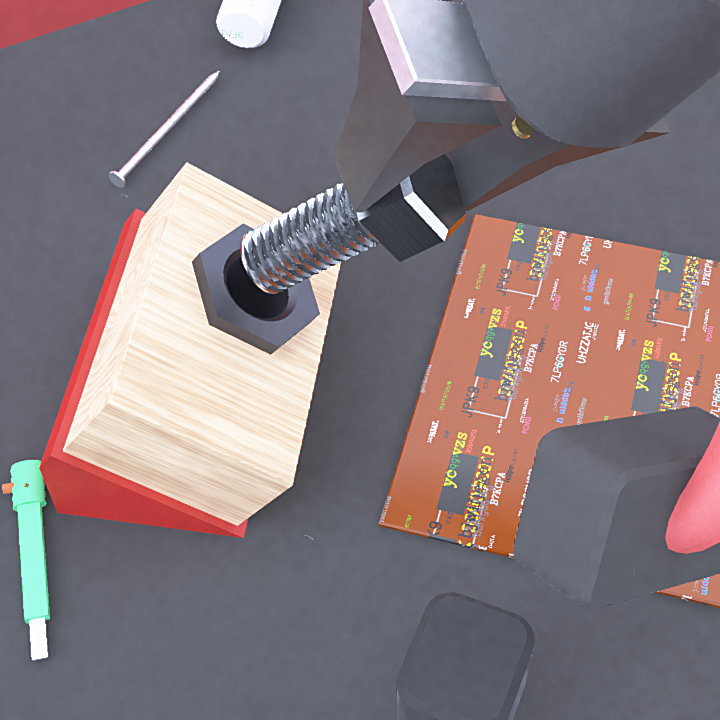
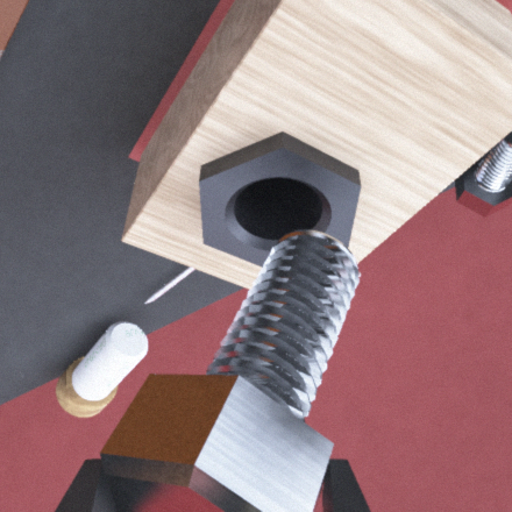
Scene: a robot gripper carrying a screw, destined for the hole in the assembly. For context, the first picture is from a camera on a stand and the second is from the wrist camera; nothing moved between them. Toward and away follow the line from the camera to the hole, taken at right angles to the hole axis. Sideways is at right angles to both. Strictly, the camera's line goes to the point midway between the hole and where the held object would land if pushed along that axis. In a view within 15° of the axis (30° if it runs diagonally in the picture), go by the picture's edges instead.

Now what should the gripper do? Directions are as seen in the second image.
Tilt the screw's back end 21° right and 6° farther from the camera, pivoting on its tip. Shift the screw 8.3 mm left. Then slide it straight in.
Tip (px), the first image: (261, 263)
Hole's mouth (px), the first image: (261, 283)
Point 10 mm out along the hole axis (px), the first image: (277, 267)
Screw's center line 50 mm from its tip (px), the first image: (403, 191)
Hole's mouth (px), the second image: (278, 216)
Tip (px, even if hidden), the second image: (316, 262)
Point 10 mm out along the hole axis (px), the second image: (278, 248)
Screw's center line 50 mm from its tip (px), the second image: (220, 472)
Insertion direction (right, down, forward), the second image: [0.00, -0.74, 0.68]
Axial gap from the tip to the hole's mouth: 14.5 mm
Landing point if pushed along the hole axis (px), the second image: (313, 214)
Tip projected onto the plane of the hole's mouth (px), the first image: (238, 287)
